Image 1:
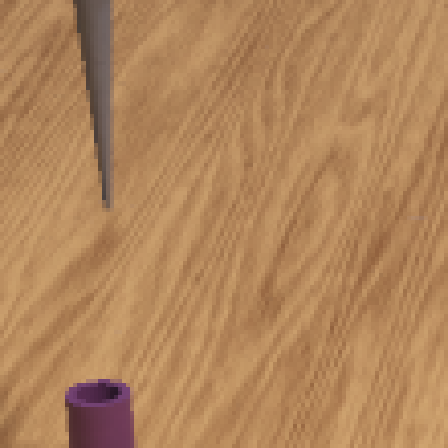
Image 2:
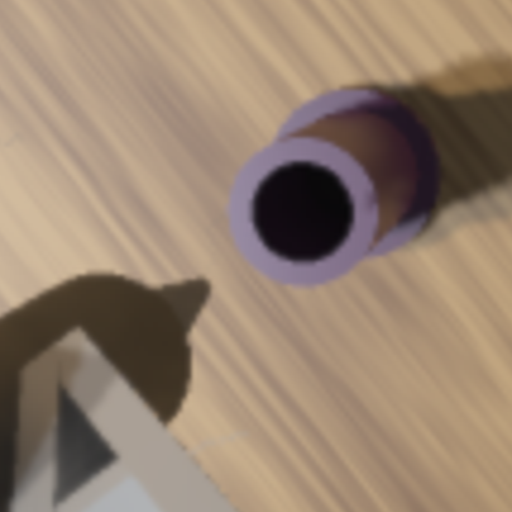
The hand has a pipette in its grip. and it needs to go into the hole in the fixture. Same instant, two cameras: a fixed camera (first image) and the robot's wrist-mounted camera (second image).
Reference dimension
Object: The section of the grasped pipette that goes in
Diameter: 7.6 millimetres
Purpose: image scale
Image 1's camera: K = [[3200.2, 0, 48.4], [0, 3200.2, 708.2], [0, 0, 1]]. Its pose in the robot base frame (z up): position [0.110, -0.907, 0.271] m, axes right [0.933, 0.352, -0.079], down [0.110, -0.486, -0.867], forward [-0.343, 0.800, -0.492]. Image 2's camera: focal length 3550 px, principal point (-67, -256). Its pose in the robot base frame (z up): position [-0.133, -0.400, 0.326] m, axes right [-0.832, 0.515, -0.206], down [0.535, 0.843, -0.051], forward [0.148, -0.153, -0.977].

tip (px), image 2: (201, 288)
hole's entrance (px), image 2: (302, 212)
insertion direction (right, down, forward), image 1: [0.08, 0.87, 0.49]
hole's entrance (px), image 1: (98, 393)
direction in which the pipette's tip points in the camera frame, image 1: [0.08, 0.87, 0.49]
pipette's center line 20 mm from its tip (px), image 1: (100, 102)
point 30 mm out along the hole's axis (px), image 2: (261, 243)
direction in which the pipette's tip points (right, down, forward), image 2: [0.21, 0.05, 0.98]
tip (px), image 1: (108, 208)
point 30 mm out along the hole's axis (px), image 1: (86, 242)
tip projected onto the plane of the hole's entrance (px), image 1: (122, 394)
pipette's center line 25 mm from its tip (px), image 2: (152, 325)
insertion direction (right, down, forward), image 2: [0.21, 0.05, 0.98]
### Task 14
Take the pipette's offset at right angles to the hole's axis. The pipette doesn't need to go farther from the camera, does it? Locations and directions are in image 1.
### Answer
Yes, it does.
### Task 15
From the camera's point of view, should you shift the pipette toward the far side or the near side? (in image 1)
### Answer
The far side
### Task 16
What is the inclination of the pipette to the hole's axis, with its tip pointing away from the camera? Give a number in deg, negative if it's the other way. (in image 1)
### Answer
0
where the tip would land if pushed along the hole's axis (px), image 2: (259, 244)
